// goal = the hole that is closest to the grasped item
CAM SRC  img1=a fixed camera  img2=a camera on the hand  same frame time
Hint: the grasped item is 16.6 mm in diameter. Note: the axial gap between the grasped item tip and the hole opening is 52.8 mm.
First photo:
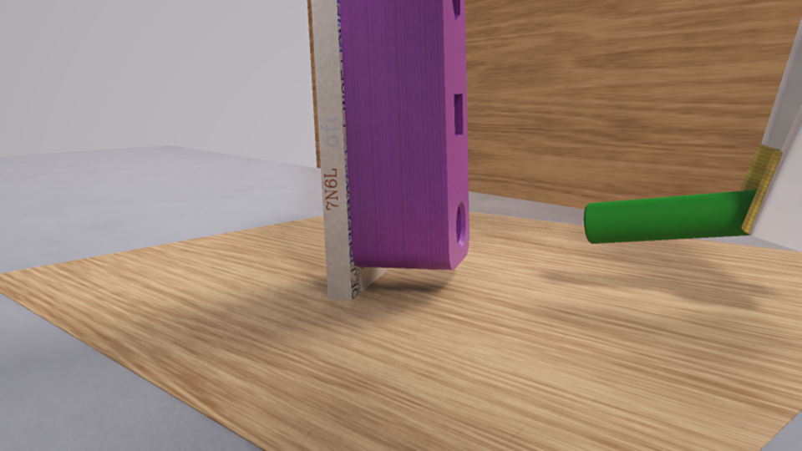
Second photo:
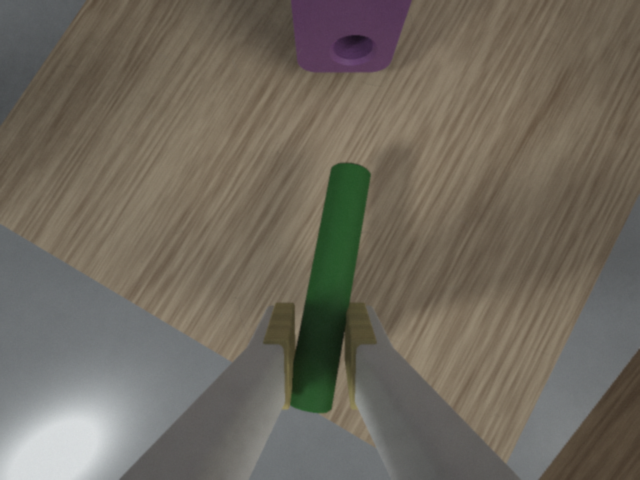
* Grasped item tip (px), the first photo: (588, 223)
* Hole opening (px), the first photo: (461, 224)
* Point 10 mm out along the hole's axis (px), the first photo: (484, 225)
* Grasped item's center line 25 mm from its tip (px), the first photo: (652, 219)
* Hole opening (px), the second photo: (353, 51)
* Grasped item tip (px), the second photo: (351, 170)
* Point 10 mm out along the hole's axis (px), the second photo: (353, 73)
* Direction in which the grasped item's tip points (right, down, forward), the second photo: [0.18, -0.96, 0.21]
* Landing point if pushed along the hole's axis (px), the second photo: (350, 48)
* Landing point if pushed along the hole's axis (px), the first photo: (460, 221)
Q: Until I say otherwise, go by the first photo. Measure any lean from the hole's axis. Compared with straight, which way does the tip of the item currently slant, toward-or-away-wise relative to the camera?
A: Away from the camera
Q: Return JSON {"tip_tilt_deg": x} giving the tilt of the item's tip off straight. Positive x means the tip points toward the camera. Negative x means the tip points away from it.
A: {"tip_tilt_deg": -12}
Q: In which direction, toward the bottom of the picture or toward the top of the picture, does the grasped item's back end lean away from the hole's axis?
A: Up
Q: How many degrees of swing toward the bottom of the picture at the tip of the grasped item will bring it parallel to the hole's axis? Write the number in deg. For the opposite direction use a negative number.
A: -5
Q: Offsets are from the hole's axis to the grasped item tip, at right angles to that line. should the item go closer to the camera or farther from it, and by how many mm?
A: farther from the camera, 1.7 mm
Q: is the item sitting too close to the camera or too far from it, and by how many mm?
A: too close to the camera, 1.7 mm
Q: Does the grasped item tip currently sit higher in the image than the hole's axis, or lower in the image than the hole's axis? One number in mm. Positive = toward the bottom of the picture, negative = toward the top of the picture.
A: -1.3
